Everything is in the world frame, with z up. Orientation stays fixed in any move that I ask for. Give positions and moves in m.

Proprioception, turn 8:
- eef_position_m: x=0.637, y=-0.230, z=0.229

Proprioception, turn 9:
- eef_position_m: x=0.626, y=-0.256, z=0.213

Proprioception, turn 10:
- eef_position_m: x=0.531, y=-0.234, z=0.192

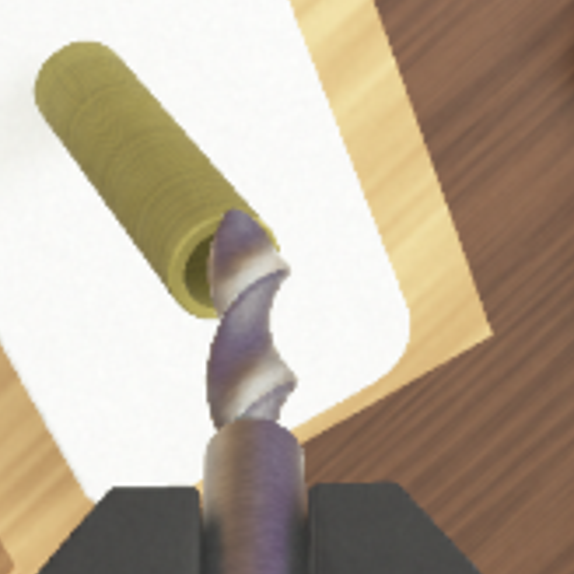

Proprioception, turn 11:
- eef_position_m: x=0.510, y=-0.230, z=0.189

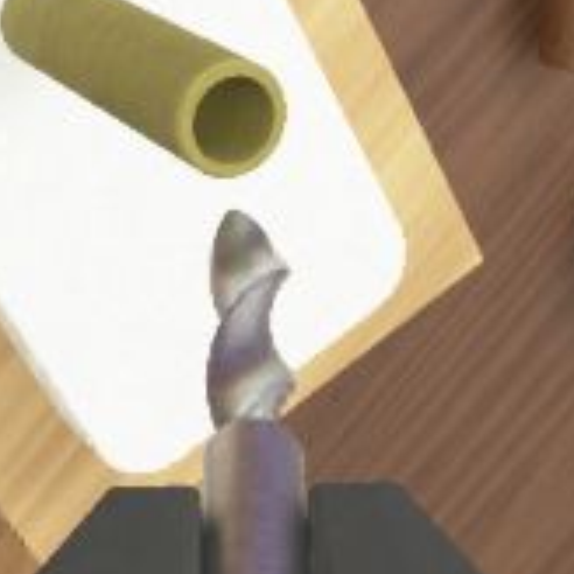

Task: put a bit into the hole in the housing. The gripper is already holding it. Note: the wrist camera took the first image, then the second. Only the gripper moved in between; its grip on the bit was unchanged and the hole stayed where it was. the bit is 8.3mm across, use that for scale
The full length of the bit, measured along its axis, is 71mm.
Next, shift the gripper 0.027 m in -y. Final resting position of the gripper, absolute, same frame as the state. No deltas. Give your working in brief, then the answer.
Now at x=0.510, y=-0.230, z=0.189
Move by x=0.000, y=-0.027, z=0.000
x: 0.510 + 0.000 = 0.510
y: -0.230 - 0.027 = -0.257
z: 0.189 + 0.000 = 0.189
Answer: x=0.510, y=-0.257, z=0.189
